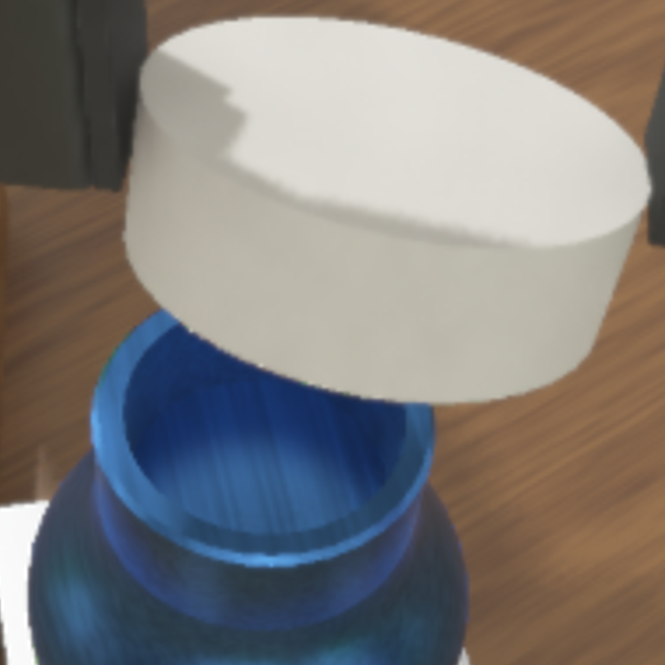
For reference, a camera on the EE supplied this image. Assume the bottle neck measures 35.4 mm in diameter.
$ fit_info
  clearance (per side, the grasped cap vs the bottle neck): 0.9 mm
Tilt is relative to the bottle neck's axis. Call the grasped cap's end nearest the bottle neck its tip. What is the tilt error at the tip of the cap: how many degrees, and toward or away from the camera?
20° toward the camera
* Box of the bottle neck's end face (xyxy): [98, 284, 428, 555]

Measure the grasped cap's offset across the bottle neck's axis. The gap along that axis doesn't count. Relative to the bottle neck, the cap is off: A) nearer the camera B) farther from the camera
A

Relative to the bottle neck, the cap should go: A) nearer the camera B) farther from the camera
B
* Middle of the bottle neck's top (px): [265, 413]
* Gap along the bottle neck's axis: 23.0 mm
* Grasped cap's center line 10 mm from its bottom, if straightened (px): [379, 179]

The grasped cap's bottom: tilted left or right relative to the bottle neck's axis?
Left
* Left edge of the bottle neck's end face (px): [100, 391]
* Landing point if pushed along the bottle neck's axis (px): [336, 430]
